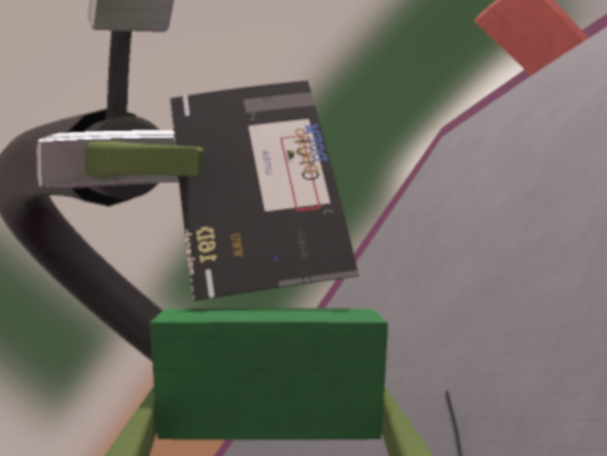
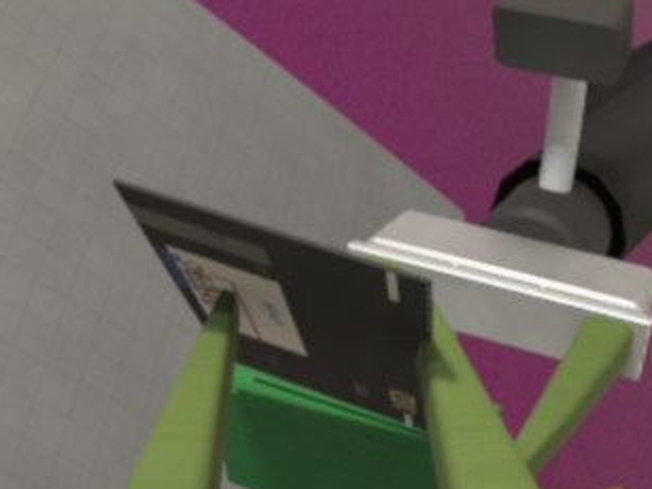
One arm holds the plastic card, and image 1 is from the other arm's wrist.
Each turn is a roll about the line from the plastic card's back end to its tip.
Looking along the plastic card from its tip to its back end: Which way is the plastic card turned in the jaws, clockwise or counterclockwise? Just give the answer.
counterclockwise
